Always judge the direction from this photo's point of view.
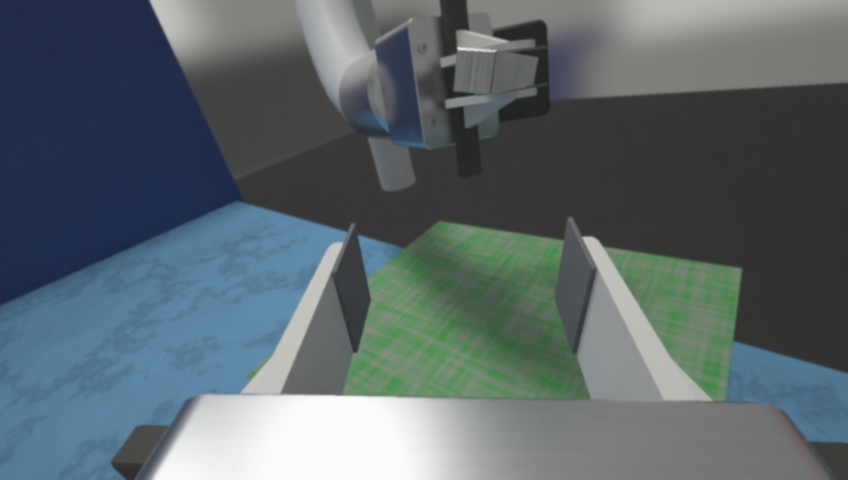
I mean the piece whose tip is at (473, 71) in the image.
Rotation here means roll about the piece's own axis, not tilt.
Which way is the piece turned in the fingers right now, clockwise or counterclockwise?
Clockwise
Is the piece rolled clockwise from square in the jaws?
Yes
